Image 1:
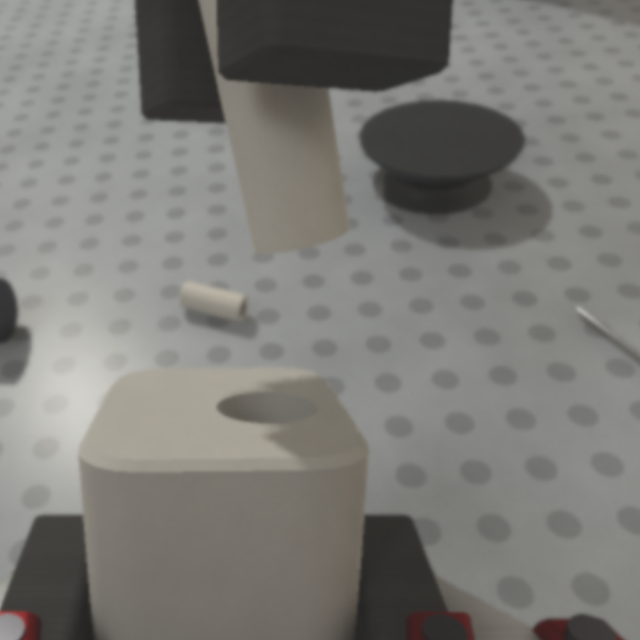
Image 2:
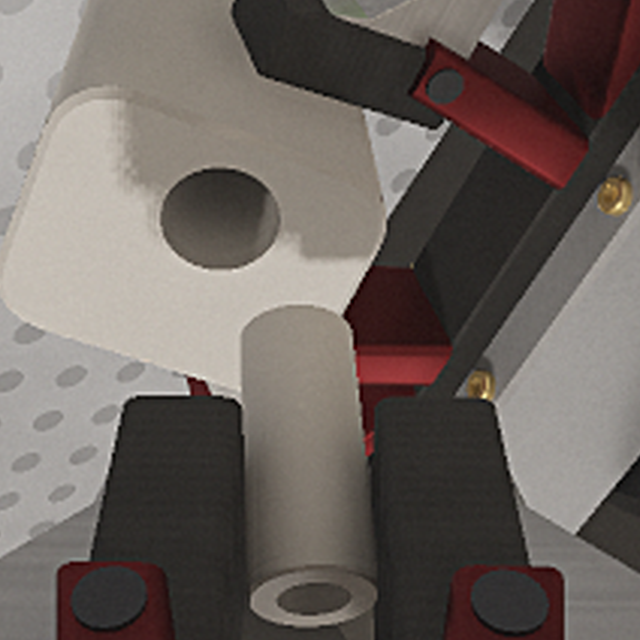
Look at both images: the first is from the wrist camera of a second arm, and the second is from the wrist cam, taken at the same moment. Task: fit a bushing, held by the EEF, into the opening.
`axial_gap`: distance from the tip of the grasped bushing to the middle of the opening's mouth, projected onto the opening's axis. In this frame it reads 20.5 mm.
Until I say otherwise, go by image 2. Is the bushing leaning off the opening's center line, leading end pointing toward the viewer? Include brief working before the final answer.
If it were straight, the bushing would be seen about 37° from end-on
It's seen about 53° from end-on
Its back end leans 53 - 37 = 16° away from the viewer, so its leading end points toward the viewer
Final answer: yes
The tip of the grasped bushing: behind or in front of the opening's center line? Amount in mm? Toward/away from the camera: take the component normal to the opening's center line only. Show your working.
Image 2: leading end at [295, 340], opening at [220, 220]
Image 1: leading end at [301, 238], opening at [267, 406]
Let g be the gap along the axis, d the offset away from image 2's camera, and s the offset to the right in image 2
s ≈ 7.0 mm
In image 2 it looks 10.4 mm out along the axis: 0.52 g + 0.85 d - 0.05 s = 10.4
In image 1 it looks 17.5 mm out along the axis: 0.95 g - 0.15 d - 0.27 s = 17.5
Solving: g = 20.4 mm, d = 0.1 mm
Final answer: 0.1 mm behind
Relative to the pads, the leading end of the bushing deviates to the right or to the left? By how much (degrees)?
4° left
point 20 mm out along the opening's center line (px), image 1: [270, 239]
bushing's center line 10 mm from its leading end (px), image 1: [282, 135]
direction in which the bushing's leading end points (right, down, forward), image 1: [0.24, 0.87, 0.44]
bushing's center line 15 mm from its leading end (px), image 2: [306, 491]
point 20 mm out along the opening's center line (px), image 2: [216, 336]
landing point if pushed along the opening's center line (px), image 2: [287, 221]
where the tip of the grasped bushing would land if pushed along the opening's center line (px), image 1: [294, 424]
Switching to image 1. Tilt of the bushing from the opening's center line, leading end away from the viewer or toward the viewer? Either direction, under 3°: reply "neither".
away
